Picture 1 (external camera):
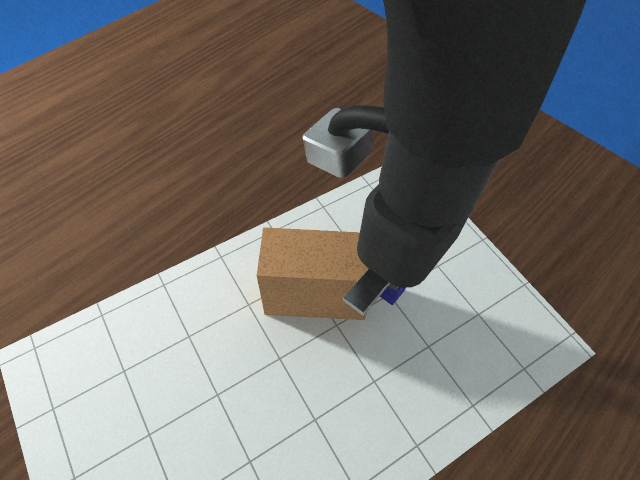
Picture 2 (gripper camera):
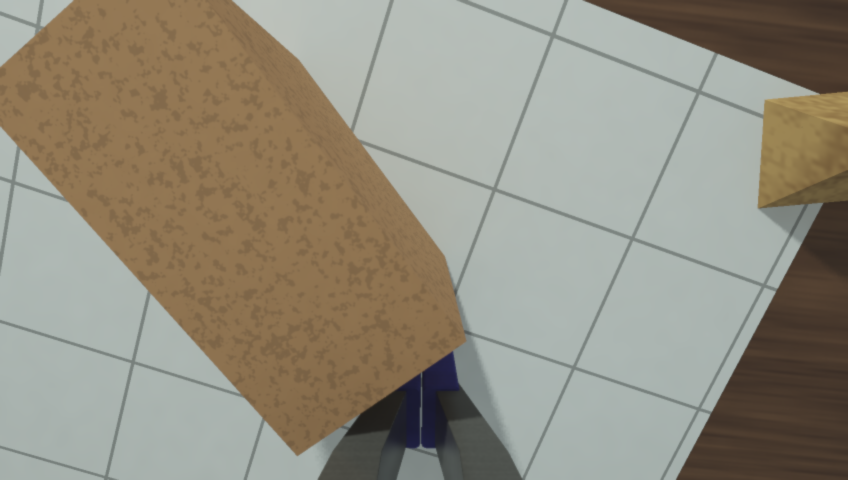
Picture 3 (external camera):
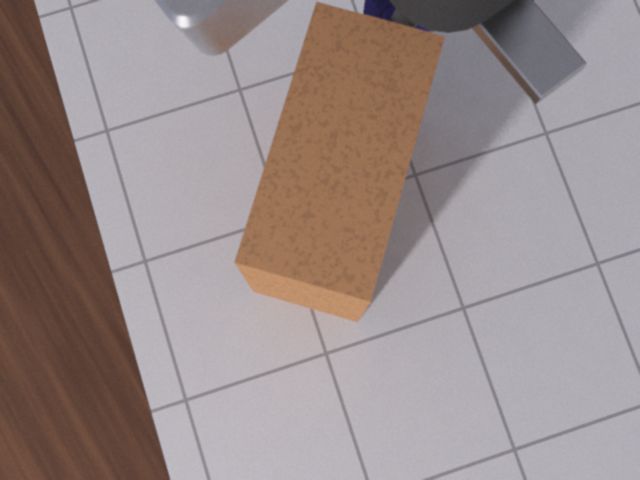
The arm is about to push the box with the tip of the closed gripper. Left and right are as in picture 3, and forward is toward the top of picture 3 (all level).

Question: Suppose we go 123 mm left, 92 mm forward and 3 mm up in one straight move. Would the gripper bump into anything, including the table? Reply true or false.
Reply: false
